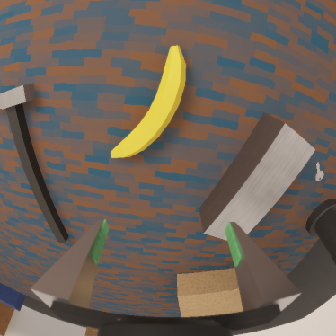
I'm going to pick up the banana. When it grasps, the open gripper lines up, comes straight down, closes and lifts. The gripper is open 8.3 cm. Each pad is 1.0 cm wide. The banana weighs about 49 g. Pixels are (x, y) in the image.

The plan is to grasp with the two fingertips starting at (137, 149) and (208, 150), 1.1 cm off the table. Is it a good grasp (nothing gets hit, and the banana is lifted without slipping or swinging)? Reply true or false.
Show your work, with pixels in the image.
Way in: a finger hits the banana at (136, 148).
Answer: false
